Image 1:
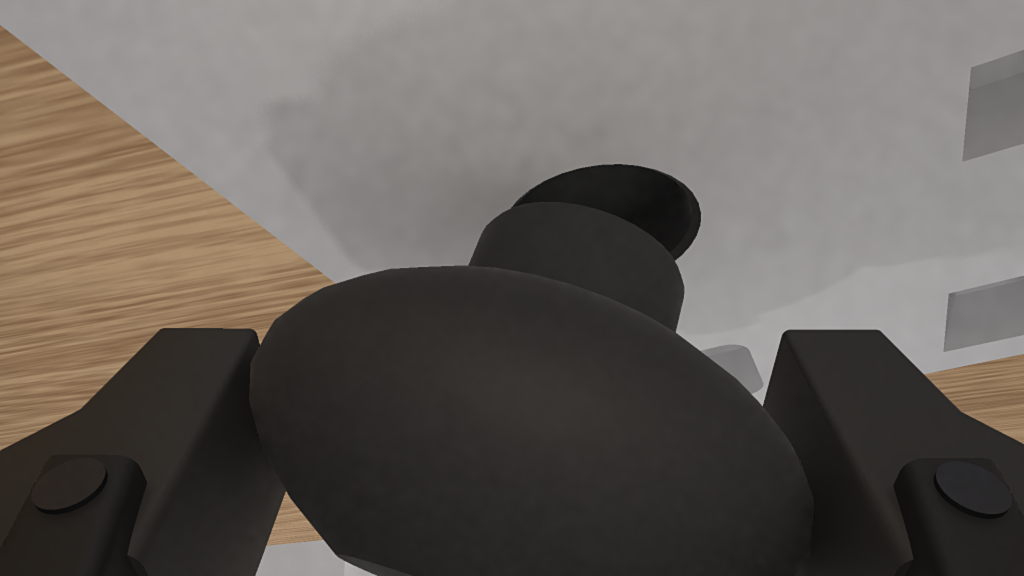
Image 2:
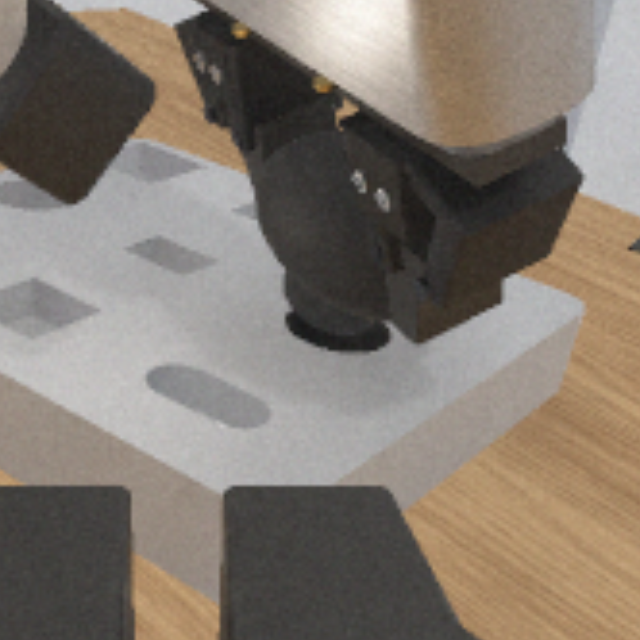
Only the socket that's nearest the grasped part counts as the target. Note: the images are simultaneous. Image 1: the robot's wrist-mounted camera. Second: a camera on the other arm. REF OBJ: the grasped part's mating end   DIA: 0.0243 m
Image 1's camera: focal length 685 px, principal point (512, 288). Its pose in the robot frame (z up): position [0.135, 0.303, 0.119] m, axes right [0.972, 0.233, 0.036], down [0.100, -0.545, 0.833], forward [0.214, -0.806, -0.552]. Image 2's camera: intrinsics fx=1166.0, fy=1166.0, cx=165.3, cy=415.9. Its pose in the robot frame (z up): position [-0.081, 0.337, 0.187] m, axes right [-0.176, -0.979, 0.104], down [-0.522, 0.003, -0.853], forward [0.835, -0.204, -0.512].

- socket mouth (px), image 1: (599, 233)
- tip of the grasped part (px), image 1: (581, 265)
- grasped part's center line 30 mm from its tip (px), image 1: (499, 518)
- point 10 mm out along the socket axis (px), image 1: (608, 296)
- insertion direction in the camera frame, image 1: [-0.04, -0.83, 0.55]
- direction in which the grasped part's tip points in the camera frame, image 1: [0.31, -0.83, 0.46]
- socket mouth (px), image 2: (337, 327)
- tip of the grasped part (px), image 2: (327, 299)
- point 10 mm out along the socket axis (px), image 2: (345, 291)
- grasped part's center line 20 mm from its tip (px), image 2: (363, 237)
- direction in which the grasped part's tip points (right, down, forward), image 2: [-0.31, 0.63, 0.71]
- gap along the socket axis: 10.3 mm
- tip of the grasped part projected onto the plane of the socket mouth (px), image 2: (320, 337)
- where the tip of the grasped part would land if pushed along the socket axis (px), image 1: (573, 198)
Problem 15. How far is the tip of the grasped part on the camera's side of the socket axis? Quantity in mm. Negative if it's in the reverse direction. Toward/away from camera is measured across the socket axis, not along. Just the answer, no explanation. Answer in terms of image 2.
7.6
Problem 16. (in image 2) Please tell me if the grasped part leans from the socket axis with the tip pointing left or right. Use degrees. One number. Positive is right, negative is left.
-15
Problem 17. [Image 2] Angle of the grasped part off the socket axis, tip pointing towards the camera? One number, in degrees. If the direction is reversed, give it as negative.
-14
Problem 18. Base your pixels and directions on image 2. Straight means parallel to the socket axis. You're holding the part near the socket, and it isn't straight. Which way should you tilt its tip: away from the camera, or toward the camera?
toward
